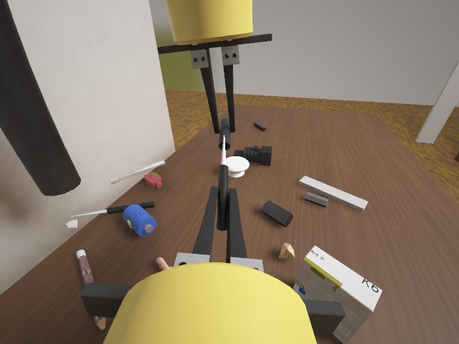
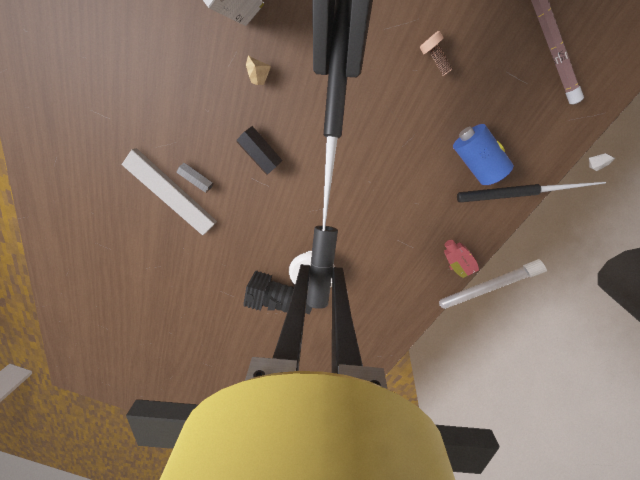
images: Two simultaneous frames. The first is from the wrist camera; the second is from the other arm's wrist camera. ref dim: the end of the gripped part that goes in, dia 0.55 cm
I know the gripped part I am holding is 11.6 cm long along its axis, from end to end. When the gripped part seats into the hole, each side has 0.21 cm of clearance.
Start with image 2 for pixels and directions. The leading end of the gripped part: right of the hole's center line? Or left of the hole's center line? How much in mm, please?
1.4 mm left
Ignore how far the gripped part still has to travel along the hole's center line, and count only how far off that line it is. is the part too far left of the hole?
yes
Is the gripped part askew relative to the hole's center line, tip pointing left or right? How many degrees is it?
1° right
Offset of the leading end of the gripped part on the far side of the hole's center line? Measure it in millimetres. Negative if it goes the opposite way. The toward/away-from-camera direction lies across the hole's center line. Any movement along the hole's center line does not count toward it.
-19.1
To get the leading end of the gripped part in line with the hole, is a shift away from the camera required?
Yes
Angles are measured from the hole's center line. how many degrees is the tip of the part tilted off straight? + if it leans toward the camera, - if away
+3°
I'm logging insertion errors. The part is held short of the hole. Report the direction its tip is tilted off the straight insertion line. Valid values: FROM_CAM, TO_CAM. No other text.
TO_CAM
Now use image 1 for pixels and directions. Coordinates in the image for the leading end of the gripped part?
[224, 135]
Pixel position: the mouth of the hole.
[224, 146]
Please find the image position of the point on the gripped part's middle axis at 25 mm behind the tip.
[223, 150]
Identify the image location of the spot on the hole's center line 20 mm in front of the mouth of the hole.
[223, 157]
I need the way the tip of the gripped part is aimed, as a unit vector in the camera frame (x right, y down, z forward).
[-0.01, -0.76, 0.65]
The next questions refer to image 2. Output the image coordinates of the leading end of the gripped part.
[323, 230]
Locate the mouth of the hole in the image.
[326, 228]
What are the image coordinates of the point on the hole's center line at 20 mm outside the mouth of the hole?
[330, 196]
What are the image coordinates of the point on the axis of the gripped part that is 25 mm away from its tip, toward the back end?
[327, 185]
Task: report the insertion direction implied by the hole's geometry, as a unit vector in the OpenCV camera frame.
[-0.11, 0.95, 0.28]
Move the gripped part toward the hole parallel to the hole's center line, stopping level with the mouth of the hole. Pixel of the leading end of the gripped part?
[323, 235]
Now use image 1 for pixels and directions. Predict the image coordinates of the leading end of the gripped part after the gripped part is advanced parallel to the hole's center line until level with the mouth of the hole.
[224, 133]
